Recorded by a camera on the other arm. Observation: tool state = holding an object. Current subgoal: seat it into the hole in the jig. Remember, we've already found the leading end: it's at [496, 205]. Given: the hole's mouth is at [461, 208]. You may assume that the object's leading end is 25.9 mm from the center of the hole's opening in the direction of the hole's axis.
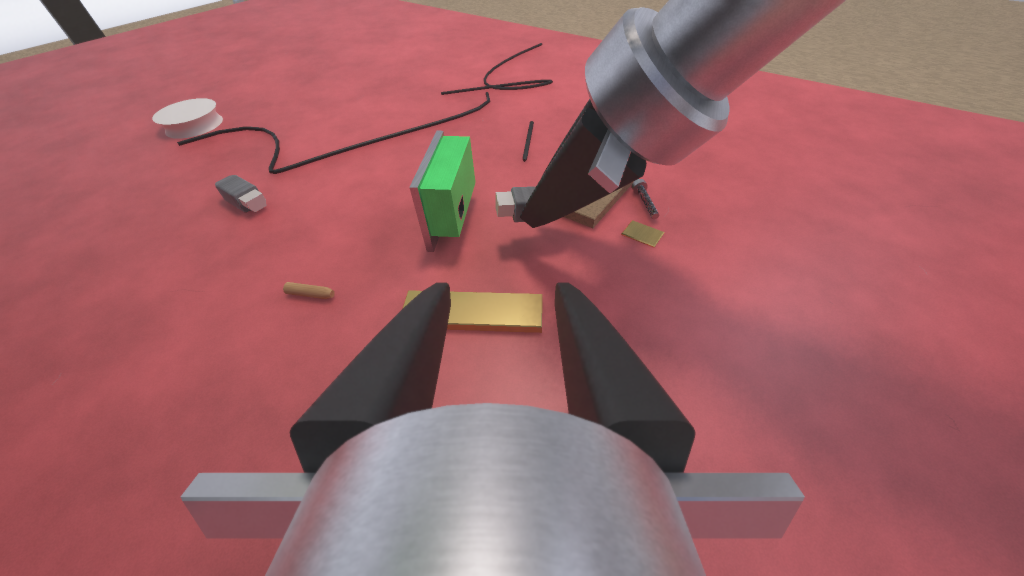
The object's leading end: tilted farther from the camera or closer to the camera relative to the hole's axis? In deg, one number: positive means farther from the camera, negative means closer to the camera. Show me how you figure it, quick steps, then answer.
If it were straight, the object would be seen about 81° from end-on
It's seen about 98° from end-on
Its rear end leans 98 - 81 = 17° farther from the camera, so its leading end points closer to the camera
Answer: -17

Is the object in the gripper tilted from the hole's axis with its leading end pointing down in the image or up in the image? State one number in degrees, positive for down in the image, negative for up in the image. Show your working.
Leading end at [496, 205]
10 mm back along its center line: [511, 204]
If it were straight, that would be at [511, 206]
The difference has a component of 1.3 px up in the image
At about 1.55 px/mm, that's 1.3 / 1.55 = 0.8 mm
Its rear end leans asin(0.8 / 10) = 5° that way, so its leading end points down in the image
Answer: 5

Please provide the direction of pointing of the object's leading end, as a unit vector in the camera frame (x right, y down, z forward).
[-0.98, 0.08, -0.16]

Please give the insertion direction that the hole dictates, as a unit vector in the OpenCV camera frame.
[-0.99, -0.06, 0.10]

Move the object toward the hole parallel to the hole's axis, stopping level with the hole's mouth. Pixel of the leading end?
[458, 204]

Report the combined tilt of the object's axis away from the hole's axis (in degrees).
17
